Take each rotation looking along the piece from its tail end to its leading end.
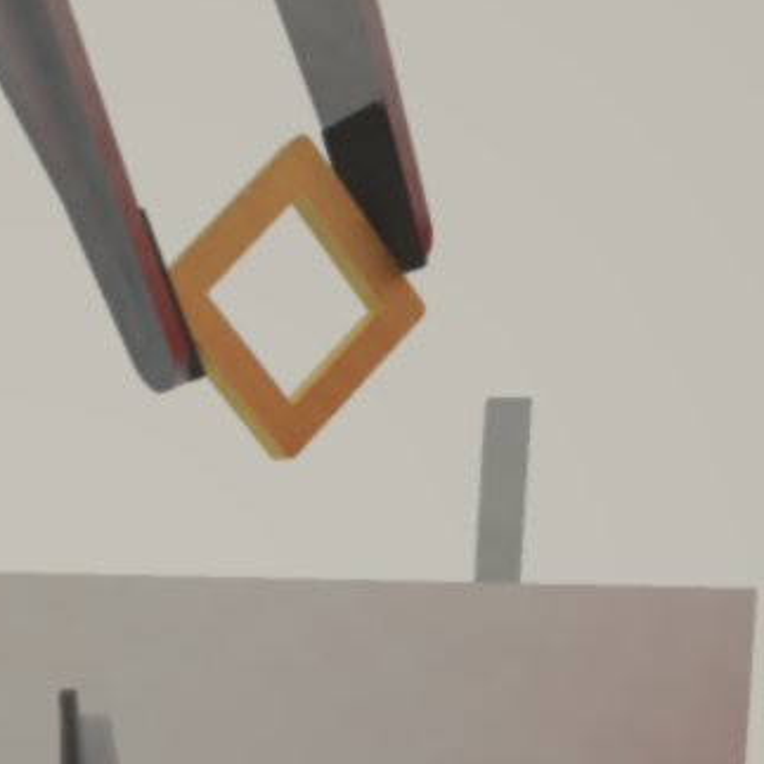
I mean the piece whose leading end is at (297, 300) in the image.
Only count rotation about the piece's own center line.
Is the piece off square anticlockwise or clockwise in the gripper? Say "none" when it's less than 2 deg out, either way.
Clockwise
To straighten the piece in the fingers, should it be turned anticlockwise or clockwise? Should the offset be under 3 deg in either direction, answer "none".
Anticlockwise
